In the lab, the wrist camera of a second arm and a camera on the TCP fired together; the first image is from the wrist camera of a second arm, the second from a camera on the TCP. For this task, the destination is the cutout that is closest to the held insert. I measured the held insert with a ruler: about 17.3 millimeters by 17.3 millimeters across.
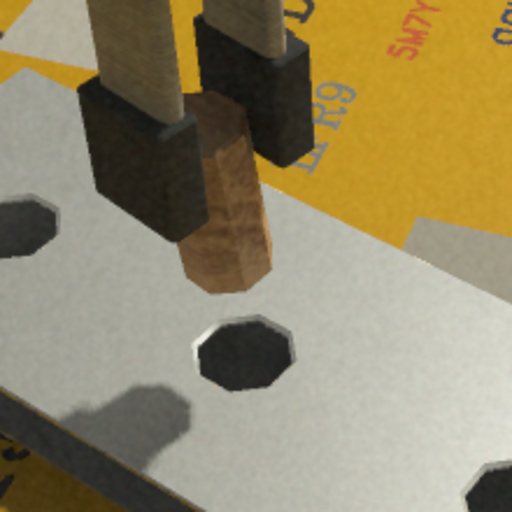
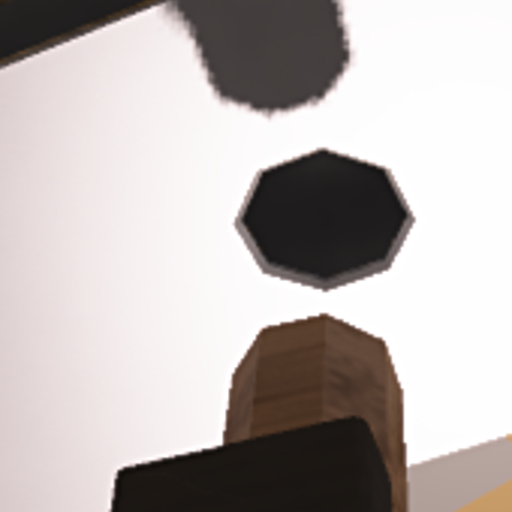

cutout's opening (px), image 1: (244, 352)
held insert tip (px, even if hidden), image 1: (229, 262)
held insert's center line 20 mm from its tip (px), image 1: (213, 194)
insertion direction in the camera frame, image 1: [0.00, 0.70, 0.72]
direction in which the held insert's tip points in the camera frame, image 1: [0.07, 0.63, 0.78]
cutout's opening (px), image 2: (324, 221)
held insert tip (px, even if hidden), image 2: (317, 378)
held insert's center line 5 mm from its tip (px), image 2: (316, 409)
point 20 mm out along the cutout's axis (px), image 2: (327, 331)
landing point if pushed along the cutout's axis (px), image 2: (315, 213)
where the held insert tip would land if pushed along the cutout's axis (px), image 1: (240, 358)
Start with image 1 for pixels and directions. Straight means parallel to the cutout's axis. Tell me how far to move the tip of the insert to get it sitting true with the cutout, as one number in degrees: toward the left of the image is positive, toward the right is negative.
4°
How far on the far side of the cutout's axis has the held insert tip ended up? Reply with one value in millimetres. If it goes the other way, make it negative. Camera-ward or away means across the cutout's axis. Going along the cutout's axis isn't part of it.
-1.6
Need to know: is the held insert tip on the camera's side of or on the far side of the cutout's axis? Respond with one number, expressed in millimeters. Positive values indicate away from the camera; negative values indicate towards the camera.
-1.6
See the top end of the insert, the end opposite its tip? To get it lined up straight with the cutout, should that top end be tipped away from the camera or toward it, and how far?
Away from the camera, 4 degrees.
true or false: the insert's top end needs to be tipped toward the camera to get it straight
false
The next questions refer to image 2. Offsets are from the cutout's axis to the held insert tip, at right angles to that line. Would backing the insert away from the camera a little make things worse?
No
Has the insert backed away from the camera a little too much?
No
